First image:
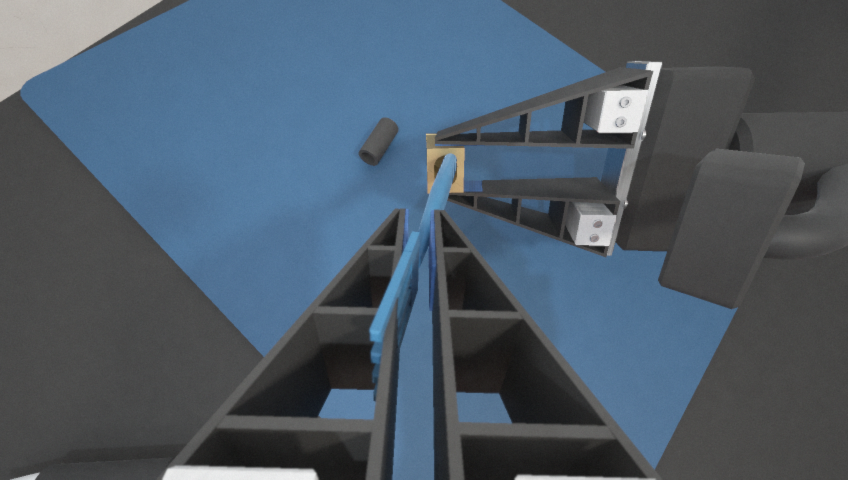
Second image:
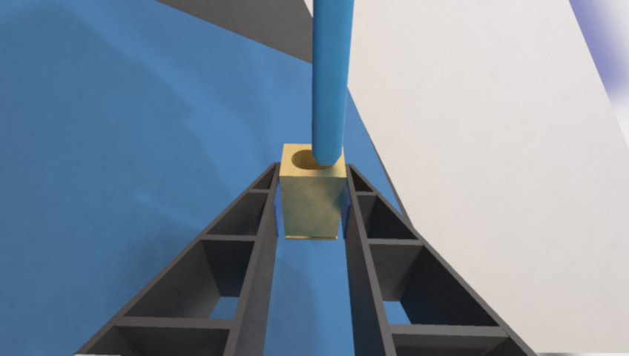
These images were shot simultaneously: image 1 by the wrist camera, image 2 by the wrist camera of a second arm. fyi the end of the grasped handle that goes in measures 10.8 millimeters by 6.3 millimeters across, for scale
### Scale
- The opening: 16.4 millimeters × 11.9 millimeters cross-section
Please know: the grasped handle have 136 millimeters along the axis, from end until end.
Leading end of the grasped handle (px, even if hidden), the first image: (450, 162)
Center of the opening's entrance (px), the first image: (445, 171)
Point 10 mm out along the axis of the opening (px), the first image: (446, 177)
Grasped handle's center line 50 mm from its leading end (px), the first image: (438, 198)
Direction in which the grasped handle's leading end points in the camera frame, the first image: [0.18, -0.49, 0.85]
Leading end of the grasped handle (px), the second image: (326, 163)
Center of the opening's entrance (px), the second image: (313, 159)
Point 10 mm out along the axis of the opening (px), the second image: (313, 136)
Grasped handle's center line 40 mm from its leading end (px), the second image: (331, 38)
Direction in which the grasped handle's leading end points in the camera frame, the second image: [0.00, 0.82, 0.57]
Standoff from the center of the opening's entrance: 0.5 mm
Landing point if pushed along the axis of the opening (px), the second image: (326, 164)
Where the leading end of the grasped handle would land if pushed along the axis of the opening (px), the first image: (450, 161)
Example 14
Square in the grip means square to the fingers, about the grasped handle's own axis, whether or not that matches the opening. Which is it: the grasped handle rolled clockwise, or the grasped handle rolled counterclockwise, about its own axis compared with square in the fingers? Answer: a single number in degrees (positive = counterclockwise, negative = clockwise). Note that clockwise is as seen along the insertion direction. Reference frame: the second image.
0
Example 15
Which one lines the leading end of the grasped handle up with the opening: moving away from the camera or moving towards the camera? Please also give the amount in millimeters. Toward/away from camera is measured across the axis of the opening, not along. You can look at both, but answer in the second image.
Away, 2.5 mm
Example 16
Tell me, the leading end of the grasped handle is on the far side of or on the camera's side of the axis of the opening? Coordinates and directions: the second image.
Camera's side
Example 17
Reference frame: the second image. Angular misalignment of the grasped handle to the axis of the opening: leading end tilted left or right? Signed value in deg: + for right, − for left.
1
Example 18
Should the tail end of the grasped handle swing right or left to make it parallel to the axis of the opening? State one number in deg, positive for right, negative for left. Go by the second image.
1
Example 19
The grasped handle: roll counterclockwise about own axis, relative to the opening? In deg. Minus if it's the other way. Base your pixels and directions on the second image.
-3
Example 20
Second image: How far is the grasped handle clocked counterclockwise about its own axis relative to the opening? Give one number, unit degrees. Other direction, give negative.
-3
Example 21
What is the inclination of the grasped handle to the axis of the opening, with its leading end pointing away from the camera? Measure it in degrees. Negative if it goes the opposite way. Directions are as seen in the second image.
-10
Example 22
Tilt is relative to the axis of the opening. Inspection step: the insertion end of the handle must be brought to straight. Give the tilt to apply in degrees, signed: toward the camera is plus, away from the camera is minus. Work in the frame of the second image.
-10°
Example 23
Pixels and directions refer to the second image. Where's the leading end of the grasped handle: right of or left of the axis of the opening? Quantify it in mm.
Right, 4.9 mm
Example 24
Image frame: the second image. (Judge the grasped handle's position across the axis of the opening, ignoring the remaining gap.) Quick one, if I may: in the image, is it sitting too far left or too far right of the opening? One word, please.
right
